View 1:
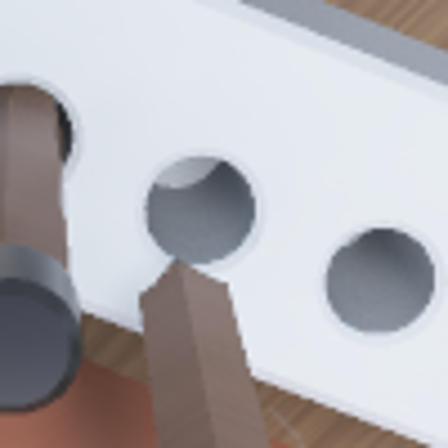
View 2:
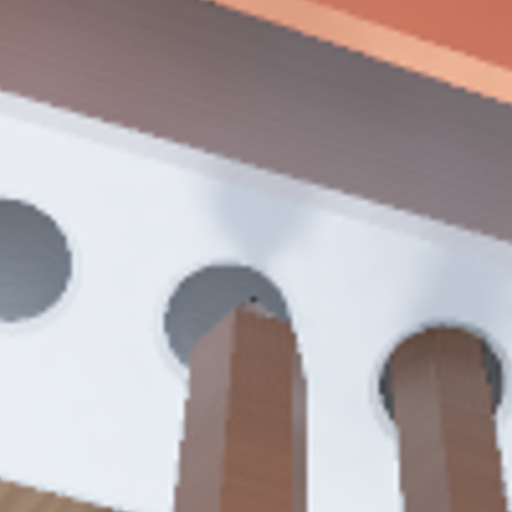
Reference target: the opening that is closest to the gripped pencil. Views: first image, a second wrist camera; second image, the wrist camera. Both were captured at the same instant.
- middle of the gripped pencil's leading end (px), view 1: (175, 263)
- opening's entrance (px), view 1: (200, 212)
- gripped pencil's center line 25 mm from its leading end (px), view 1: (191, 341)
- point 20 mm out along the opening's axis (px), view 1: (216, 256)
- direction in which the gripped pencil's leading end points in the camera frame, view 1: [0.02, -0.35, 0.94]
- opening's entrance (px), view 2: (227, 328)
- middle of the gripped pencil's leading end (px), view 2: (253, 303)
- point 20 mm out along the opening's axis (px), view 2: (221, 415)
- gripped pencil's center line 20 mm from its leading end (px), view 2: (248, 377)
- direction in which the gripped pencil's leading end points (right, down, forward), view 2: [-0.02, -0.47, 0.88]
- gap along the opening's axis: 5.2 mm
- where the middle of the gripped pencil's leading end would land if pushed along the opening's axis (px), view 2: (254, 282)
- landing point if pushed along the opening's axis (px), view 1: (172, 251)
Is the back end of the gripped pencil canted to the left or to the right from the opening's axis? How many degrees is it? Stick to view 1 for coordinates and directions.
0.2° left
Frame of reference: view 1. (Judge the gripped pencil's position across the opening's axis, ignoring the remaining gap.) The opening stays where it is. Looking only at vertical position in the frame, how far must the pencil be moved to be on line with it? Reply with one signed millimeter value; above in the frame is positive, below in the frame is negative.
+4.3 mm
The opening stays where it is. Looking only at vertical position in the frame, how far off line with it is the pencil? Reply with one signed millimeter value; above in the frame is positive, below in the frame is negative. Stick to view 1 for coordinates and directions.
-4.3 mm
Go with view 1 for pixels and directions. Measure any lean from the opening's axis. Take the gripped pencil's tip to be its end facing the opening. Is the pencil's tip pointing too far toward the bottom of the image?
No
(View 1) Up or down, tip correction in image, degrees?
Down 3.5°
